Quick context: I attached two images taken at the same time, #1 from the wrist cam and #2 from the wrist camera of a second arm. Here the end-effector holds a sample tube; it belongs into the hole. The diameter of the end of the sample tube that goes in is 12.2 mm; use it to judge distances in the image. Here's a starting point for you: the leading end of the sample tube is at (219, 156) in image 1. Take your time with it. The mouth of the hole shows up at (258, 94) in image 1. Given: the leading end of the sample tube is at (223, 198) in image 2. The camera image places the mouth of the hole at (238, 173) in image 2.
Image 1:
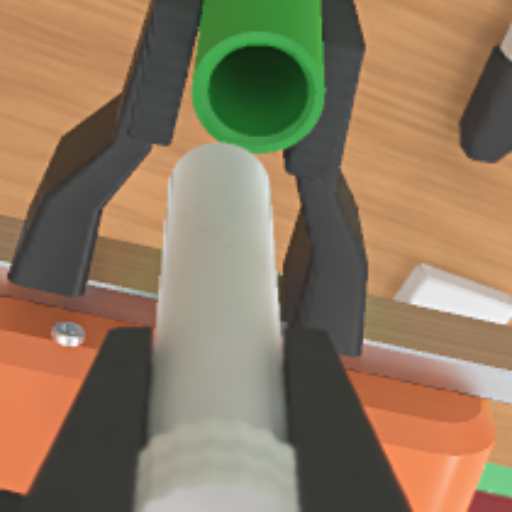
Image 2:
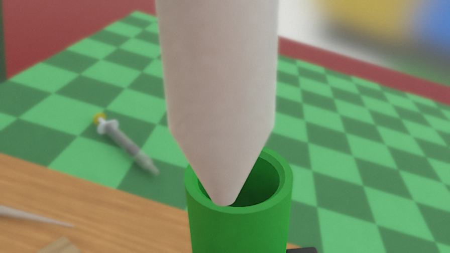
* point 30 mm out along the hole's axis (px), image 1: (253, 215)
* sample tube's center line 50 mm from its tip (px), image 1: (217, 352)
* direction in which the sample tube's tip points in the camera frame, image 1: [0.01, -0.47, 0.88]
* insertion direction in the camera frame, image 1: [0.04, -0.56, 0.83]
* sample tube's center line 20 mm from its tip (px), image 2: (218, 43)
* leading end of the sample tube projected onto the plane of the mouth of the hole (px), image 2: (224, 214)
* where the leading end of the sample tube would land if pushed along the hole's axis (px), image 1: (220, 145)

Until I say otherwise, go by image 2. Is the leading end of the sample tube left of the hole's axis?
yes

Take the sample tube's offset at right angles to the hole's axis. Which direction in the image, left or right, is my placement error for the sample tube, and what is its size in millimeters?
Left, 2.1 mm

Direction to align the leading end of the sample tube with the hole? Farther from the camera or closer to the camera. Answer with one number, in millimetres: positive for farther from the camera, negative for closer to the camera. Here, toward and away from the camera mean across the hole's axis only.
8.5

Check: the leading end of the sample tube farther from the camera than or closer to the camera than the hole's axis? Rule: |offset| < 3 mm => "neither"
closer

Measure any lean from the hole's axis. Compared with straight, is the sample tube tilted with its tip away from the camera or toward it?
It's tilted with its tip toward the camera.

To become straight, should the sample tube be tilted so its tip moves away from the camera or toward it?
It should be tilted so its tip moves away from the camera.

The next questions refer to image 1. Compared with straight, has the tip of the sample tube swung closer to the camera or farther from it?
farther

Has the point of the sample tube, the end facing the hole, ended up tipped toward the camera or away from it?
Away from it
